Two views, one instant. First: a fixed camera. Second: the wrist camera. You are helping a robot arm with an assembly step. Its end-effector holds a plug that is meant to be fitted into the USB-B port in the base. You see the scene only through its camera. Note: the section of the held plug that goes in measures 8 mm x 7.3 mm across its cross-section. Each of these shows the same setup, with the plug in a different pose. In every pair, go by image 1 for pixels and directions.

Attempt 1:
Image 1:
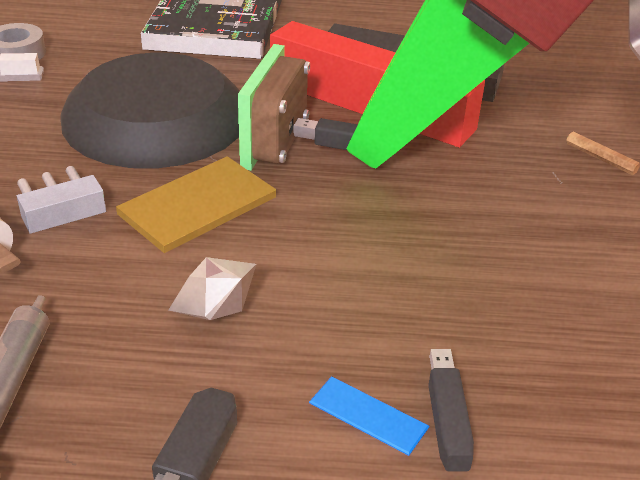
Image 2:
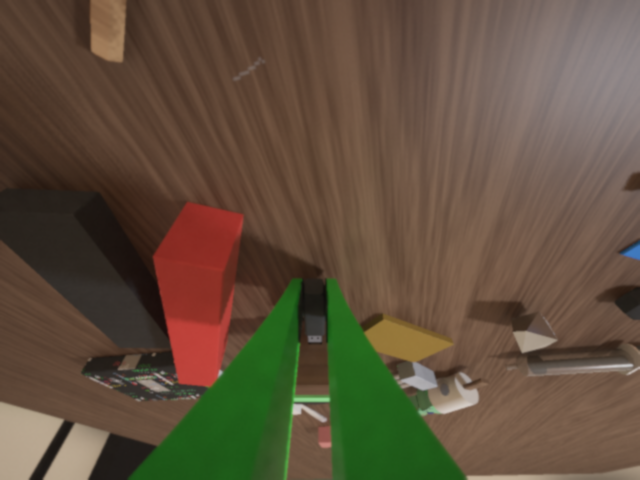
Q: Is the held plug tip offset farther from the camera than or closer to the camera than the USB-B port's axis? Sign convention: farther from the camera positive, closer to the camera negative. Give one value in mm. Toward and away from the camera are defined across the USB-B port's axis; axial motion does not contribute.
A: 0.0
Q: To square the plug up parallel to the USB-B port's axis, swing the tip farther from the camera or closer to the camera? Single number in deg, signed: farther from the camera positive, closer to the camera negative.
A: 0
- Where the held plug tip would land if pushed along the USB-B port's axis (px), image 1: (291, 126)
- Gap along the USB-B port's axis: 2.4 mm

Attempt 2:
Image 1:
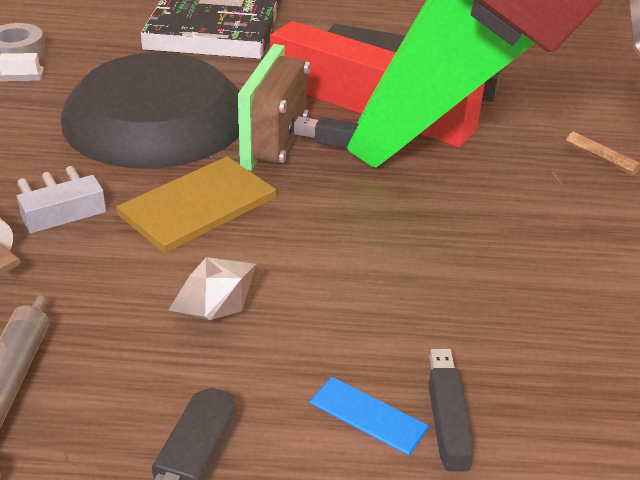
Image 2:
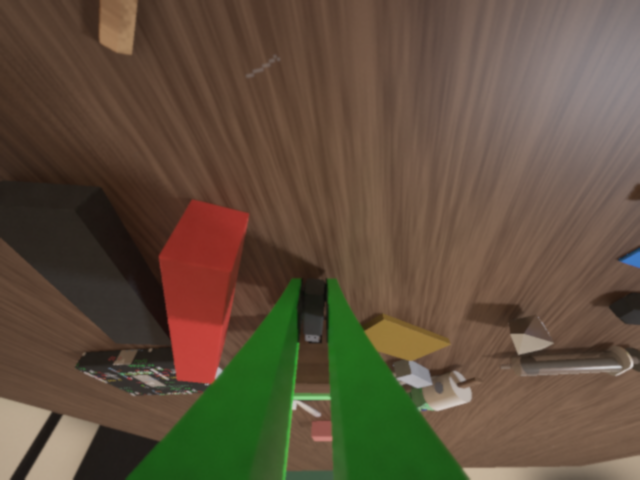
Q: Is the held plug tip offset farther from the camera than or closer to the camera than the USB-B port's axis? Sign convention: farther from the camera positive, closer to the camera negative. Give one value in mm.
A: 1.7
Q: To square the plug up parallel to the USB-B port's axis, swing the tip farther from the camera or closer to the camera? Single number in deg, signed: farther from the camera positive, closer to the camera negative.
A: 0
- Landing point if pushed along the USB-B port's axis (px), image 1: (292, 125)
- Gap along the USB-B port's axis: 1.9 mm

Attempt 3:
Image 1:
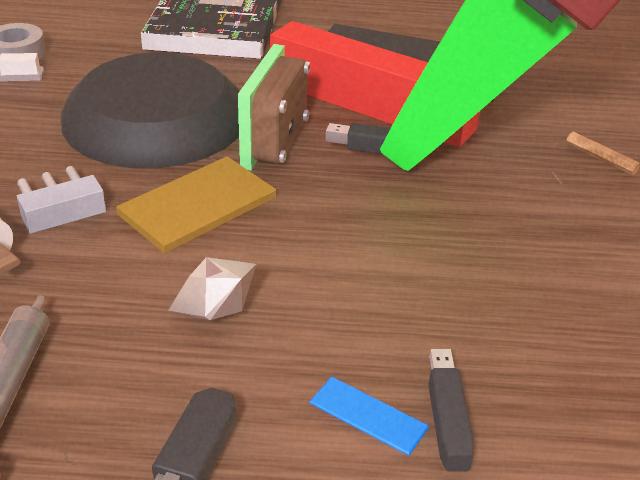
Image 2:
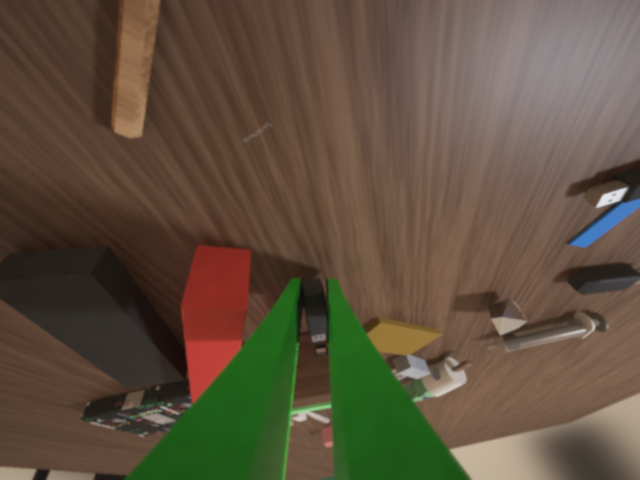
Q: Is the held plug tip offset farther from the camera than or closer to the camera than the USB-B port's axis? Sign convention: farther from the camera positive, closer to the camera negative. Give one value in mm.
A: 1.6
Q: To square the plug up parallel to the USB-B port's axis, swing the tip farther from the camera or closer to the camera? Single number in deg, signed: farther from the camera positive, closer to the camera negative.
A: 2
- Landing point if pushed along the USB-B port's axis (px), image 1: (292, 126)
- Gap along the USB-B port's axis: 19.3 mm

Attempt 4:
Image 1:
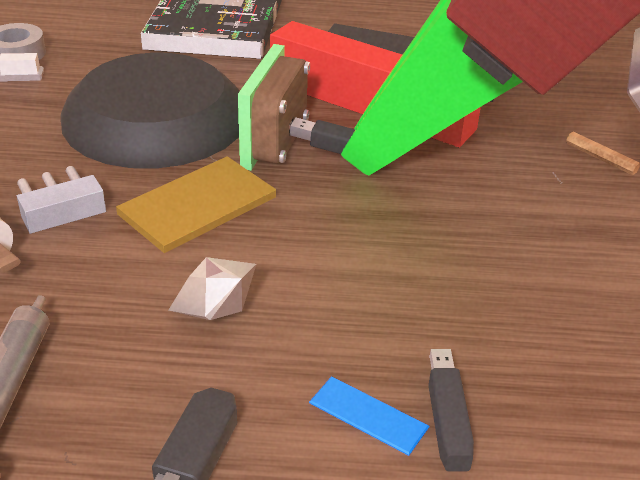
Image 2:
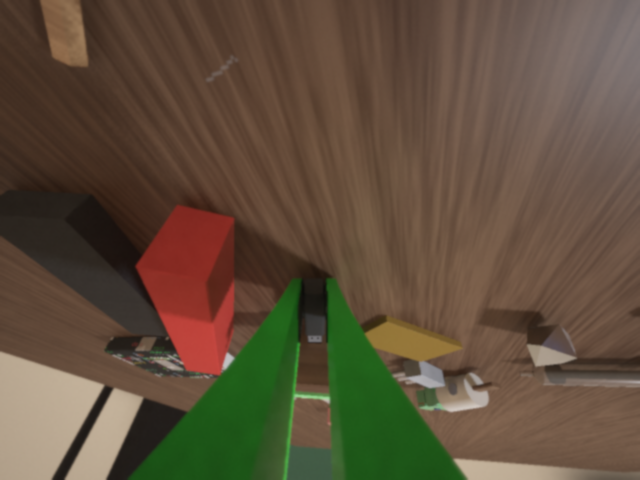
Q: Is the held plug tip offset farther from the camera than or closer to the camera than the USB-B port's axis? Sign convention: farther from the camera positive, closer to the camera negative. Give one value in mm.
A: 0.0
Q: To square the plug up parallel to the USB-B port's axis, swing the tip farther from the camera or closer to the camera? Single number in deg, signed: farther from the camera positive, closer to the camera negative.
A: 1
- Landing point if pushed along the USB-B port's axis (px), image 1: (291, 126)
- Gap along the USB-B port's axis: 0.5 mm
